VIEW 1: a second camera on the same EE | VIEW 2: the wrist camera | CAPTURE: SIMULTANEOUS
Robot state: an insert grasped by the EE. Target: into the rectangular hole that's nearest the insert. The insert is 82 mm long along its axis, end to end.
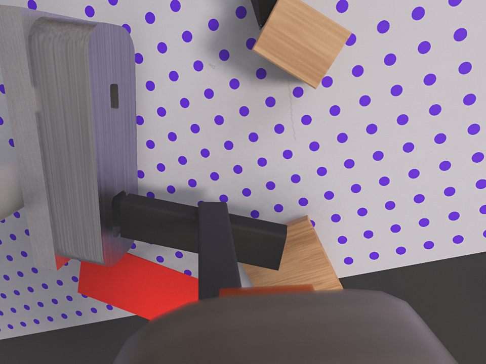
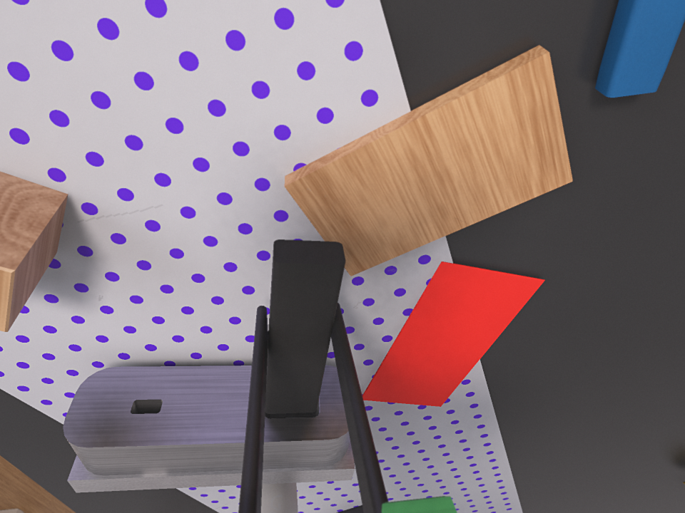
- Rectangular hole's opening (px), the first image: (119,214)
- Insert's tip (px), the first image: (125,215)
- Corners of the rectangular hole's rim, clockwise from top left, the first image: (111,198), (125,189), (126,227), (113,239)
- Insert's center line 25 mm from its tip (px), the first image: (172,224)
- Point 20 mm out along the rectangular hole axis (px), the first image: (155,220)
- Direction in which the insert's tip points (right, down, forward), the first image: [-0.98, -0.19, 0.07]
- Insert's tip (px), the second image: (290,401)
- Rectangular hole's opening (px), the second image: (291,403)
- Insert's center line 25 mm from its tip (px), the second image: (295,365)
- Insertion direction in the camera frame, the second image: [-0.11, 0.75, 0.65]
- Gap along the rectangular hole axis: 3.9 mm
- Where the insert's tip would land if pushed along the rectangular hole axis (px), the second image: (290,405)
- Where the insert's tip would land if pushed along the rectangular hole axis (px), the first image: (118,213)
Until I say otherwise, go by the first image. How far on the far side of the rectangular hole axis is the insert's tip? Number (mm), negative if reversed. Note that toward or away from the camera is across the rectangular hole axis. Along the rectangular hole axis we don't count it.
-1.3
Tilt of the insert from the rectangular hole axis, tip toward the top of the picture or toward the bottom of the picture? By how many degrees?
1 degree up
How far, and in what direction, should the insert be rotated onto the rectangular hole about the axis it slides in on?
2 degrees clockwise
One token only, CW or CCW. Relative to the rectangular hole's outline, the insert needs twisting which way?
CW
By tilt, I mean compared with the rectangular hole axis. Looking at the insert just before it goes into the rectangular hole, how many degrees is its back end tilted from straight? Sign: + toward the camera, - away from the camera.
-3°
